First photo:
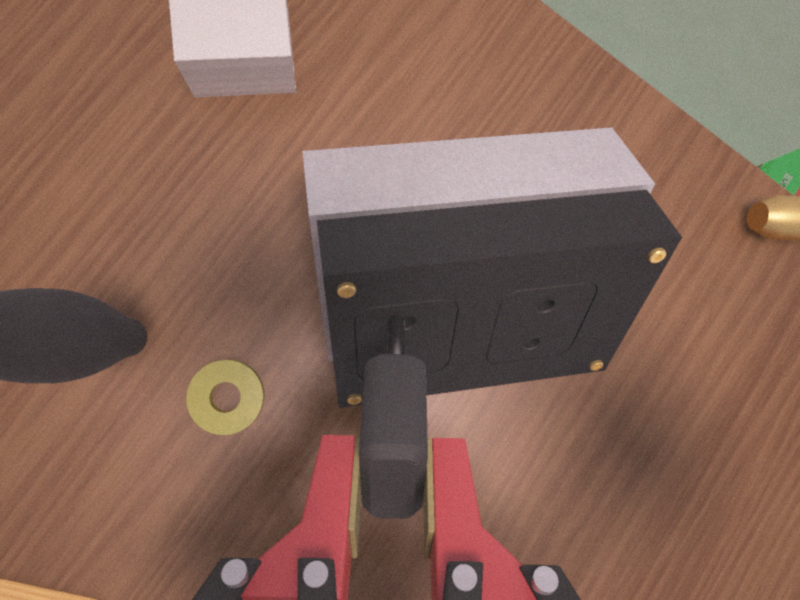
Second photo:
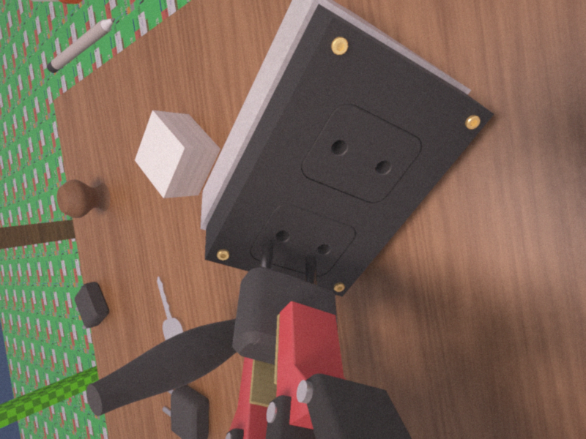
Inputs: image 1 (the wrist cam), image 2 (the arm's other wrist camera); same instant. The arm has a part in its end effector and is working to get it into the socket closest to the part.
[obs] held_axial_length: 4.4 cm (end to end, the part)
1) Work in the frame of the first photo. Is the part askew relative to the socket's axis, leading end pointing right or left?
Right
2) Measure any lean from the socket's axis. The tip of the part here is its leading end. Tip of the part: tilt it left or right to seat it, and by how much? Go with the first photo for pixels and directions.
Left by 10°
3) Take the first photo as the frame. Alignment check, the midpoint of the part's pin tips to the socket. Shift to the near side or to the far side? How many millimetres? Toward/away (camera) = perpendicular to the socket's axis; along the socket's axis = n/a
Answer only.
5.3 mm to the far side
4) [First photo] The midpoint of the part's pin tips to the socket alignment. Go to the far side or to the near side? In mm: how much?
5.3 mm to the far side
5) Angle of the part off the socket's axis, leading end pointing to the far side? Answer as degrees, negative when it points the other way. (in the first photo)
6
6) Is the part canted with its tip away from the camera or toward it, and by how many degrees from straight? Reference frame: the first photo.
Tip away from the camera, 6°
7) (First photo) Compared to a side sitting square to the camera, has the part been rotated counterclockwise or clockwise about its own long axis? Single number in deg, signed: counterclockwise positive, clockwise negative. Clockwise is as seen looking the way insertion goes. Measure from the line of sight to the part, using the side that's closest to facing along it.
0
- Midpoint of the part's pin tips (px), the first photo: [396, 341]
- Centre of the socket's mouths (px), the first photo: [405, 343]
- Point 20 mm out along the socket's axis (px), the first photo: [418, 402]
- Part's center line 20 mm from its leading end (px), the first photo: [394, 400]
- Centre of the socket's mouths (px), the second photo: [303, 243]
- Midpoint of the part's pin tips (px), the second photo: [289, 250]
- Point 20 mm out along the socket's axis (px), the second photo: [312, 280]
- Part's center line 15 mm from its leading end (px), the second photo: [288, 281]
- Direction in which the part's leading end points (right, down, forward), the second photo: [0.01, -0.71, 0.71]
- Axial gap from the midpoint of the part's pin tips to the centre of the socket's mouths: 2.6 mm
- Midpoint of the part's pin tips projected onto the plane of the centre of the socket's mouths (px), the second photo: [288, 245]
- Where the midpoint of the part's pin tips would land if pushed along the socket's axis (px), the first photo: [394, 334]
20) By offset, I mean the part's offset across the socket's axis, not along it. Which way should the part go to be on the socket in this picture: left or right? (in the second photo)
right
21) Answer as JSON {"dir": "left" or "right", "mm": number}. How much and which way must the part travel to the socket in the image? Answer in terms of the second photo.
{"dir": "right", "mm": 5.9}
